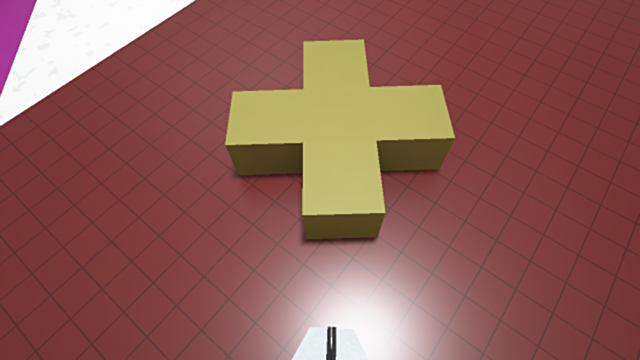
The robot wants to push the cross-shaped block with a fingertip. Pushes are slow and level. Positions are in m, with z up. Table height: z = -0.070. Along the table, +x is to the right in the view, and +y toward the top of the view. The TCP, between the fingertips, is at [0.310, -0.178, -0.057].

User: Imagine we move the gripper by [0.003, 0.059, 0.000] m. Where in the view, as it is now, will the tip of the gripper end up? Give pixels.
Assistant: [336, 166]

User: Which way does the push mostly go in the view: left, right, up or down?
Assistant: up

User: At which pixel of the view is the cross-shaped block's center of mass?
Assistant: [337, 130]

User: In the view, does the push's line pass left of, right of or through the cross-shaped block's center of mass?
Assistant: Through it

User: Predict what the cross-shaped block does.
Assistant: It slides along with almost no turn.
